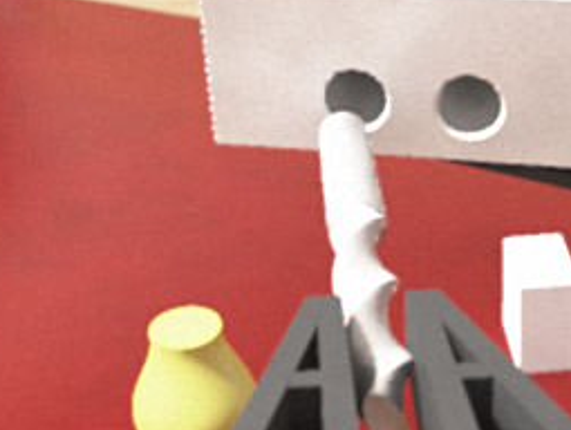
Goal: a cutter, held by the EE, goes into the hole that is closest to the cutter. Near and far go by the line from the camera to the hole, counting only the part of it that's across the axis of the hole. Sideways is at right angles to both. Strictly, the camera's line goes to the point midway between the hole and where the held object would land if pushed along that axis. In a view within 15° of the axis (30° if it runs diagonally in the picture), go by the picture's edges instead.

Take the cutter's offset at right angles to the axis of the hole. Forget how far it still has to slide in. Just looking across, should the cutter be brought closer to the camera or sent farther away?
closer
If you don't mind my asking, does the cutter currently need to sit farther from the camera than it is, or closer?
closer
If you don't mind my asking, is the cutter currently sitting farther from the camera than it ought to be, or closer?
farther
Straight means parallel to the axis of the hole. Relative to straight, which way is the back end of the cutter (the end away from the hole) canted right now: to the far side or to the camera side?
Camera side
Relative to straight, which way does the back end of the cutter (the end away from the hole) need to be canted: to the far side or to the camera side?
Far side
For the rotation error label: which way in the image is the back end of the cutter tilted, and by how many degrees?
Right, 10°
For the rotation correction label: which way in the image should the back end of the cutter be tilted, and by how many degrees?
Left, 10°
